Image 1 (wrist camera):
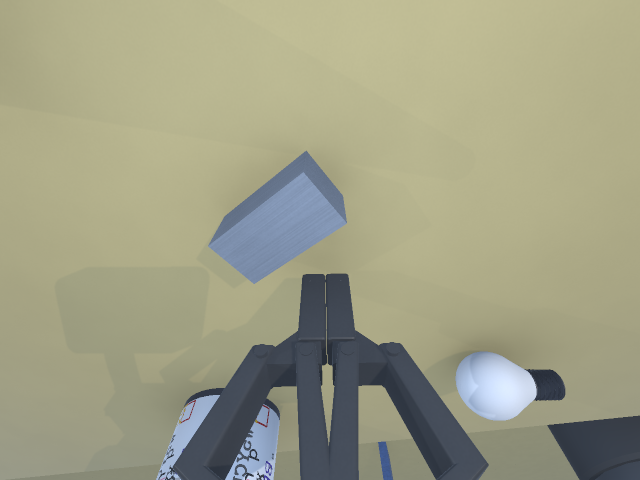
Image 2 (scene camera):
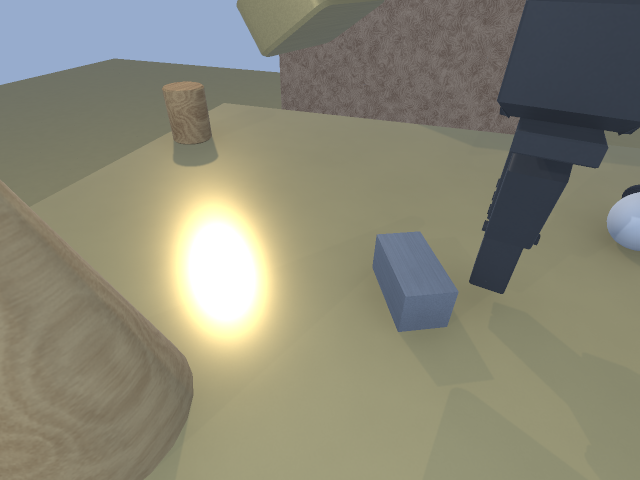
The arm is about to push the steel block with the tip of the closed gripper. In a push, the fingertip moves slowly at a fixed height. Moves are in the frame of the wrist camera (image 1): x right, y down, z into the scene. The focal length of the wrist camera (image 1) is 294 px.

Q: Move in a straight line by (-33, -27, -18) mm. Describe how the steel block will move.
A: It slides, and turns clockwise by about 45° (seen from above).
